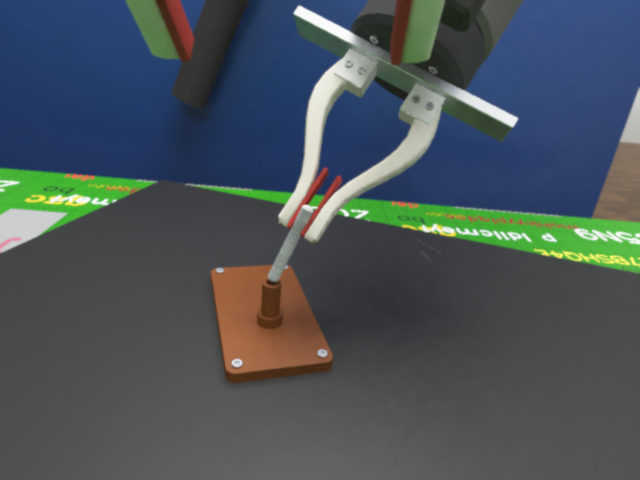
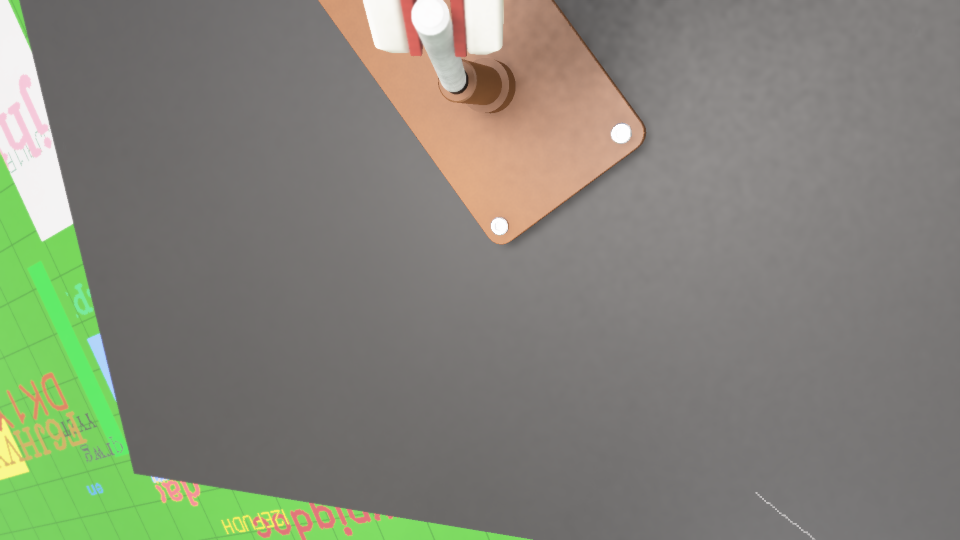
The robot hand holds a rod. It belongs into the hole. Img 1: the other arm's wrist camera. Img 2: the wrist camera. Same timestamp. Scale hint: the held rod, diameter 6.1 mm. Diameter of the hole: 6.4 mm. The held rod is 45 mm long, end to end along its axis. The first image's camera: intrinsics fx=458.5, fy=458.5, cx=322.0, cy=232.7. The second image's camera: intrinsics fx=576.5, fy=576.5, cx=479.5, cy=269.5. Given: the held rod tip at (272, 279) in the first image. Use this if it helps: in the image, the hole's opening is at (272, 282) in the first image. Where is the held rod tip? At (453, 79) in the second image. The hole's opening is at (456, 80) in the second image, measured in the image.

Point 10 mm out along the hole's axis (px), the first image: (273, 265)
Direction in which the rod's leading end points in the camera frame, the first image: [-0.44, 0.83, 0.35]
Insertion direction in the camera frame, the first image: [-0.10, 0.91, 0.41]
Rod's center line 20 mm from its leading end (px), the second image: (445, 56)
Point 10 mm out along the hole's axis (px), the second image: (439, 77)
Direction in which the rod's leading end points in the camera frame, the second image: [0.04, -0.09, 0.99]
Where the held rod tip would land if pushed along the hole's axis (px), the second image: (456, 80)
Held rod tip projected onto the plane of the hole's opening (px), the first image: (272, 282)
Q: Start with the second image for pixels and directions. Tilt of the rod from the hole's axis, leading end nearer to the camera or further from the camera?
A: Further
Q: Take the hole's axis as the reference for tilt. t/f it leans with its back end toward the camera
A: true
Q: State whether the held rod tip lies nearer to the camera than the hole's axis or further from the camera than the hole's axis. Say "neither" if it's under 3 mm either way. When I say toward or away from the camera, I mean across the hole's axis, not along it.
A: neither
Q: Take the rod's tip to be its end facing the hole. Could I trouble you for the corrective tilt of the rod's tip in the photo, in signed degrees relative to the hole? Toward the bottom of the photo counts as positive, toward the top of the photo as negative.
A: -11.9°
